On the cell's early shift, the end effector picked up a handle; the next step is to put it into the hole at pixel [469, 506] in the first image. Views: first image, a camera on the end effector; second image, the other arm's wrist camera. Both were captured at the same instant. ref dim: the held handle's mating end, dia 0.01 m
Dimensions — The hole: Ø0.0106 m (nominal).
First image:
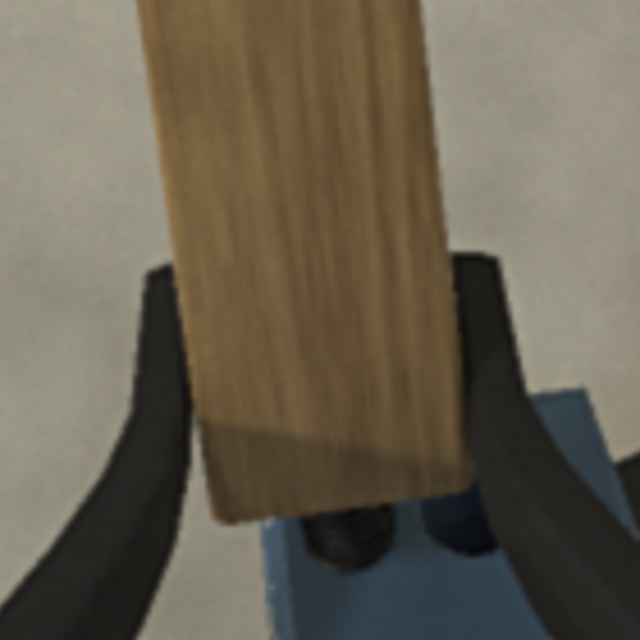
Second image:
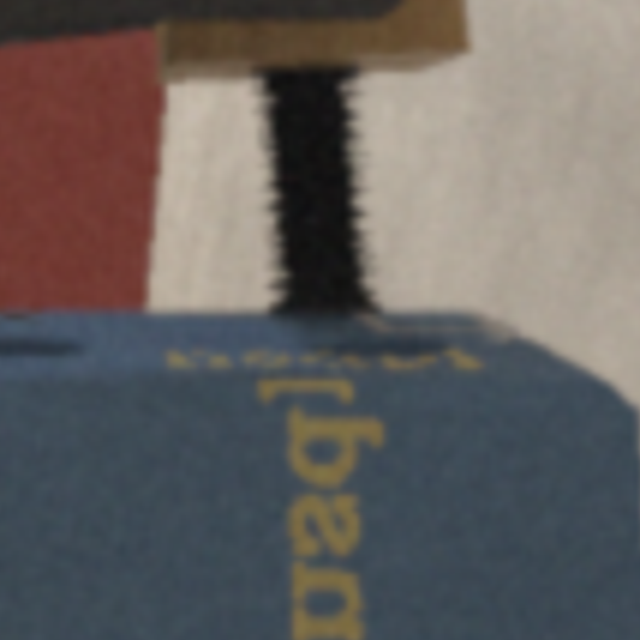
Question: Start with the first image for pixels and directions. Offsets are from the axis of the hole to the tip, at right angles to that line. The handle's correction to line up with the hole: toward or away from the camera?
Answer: Away
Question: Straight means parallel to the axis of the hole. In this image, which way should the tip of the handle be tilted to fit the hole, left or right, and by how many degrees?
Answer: Left, 4 degrees
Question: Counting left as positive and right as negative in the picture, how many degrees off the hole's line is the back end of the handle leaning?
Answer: 4°
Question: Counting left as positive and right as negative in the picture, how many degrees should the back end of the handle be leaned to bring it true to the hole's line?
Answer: -4°
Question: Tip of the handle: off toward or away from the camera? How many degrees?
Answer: Away, 3°
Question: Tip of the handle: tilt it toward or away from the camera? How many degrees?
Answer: Toward, 3°
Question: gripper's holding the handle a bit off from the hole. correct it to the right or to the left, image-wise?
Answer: to the right
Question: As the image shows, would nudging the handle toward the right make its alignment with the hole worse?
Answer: No
